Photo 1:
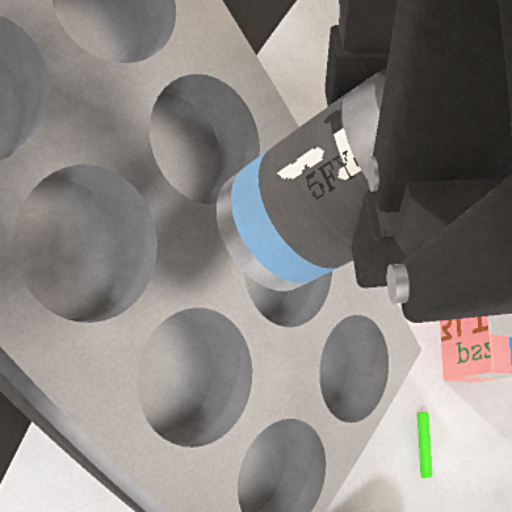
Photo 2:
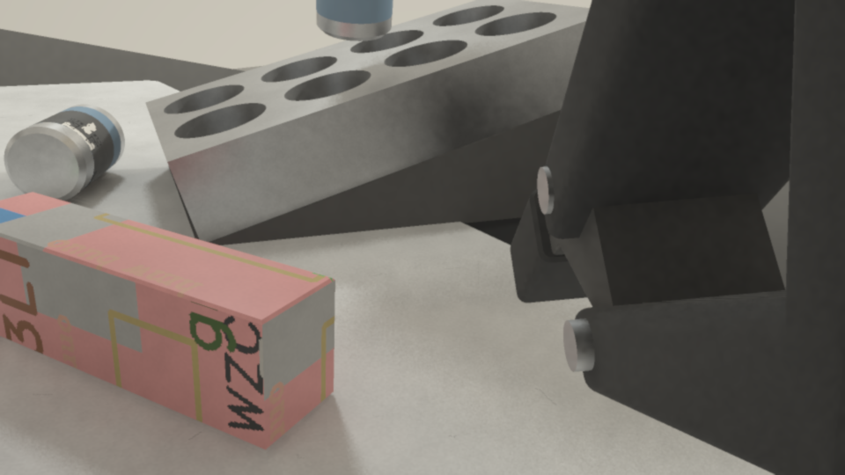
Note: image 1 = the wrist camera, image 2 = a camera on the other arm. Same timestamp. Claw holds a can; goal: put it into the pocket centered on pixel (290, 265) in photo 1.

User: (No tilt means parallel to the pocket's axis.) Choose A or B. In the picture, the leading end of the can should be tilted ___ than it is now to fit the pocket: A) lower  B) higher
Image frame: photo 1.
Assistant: B
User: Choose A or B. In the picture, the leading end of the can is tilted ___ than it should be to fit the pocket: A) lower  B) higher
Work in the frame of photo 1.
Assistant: A
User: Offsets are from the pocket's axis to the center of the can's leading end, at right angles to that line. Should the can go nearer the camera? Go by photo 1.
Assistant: No
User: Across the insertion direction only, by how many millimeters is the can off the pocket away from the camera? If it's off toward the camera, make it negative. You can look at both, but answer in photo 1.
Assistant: -21 mm
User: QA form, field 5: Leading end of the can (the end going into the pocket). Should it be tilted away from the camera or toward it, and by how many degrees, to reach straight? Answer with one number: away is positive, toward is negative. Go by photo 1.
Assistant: 4°
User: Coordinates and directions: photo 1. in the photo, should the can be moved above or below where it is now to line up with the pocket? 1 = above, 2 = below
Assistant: 2
